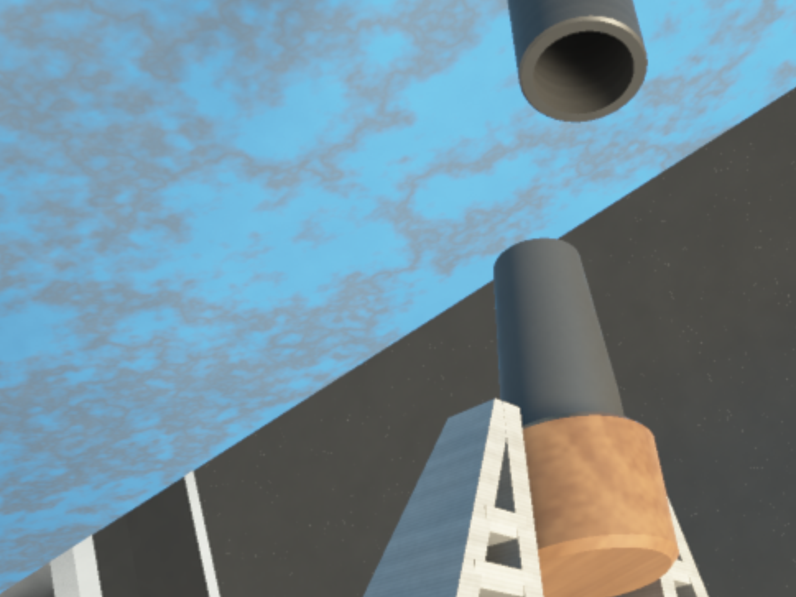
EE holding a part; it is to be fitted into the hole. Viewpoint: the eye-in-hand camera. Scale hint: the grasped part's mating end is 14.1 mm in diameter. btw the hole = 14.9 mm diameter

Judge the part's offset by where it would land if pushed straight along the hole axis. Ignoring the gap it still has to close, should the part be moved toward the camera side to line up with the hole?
Yes
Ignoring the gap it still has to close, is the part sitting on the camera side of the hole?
No
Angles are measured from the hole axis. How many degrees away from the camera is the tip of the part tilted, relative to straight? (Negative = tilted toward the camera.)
-2°
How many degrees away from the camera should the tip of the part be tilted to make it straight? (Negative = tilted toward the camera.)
2°
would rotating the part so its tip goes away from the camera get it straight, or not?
yes
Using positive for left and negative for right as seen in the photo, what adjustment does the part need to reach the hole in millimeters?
-10.7 mm
